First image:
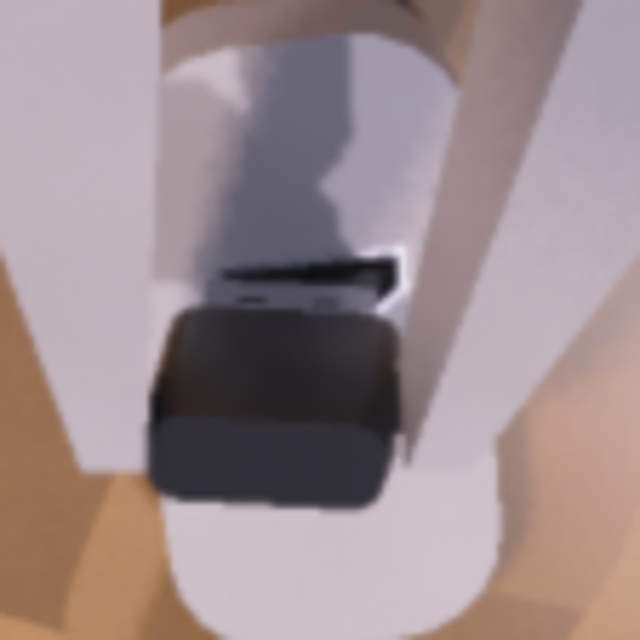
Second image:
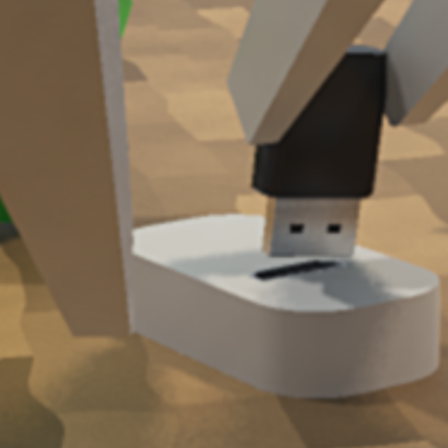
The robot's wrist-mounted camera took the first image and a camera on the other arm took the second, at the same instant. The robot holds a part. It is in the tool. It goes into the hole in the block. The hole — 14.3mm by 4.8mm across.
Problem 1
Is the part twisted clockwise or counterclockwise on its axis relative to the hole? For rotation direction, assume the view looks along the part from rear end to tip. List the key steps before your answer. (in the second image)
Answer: Across its tip, its midline runs from [262, 253] to [346, 252]
Matched to the hole, that would run from [265, 255] to [343, 250]
So it's rolled about 8° clockwise
Final answer: clockwise
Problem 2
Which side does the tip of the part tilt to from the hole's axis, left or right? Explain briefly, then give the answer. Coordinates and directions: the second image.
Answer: Tip at [305, 253]
20 mm back along its center line: [321, 119]
If it were straight, that would be at [303, 119]
The difference has a component of 17.9 px right
At about 6.96 px/mm, that's 17.9 / 6.96 = 2.6 mm
Its rear end leans asin(2.6 / 20) = 7° that way, so its tip points left
Final answer: left
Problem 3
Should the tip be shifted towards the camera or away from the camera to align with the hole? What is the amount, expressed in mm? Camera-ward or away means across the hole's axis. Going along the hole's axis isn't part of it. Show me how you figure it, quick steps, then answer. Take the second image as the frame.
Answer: The second image: tip at [305, 253], hole at [294, 269]
The first image: tip at [290, 308], hole at [315, 290]
Let g be the gap along the axis, d the offset away from the second image's camera, and s the offset to the right in the second image
s ≈ 1.6 mm
In the second image it looks 2.4 mm out along the axis: 0.96 g + 0.27 d = 2.4
In the first image it looks -2.2 mm across the axis (right is positive): -0.63 d - 0.78 s = -2.2
Solving: g = 2.1 mm, d = 1.5 mm
Final answer: towards, 1.5 mm
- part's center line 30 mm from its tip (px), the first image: [265, 461]
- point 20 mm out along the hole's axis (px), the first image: [334, 394]
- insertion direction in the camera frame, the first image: [0.00, -0.49, 0.87]
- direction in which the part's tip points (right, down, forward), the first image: [0.13, -0.46, 0.88]
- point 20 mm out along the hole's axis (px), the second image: [292, 135]
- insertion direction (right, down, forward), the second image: [0.03, 0.94, 0.33]
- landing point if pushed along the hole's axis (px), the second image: [305, 266]
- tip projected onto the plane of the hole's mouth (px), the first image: [289, 298]
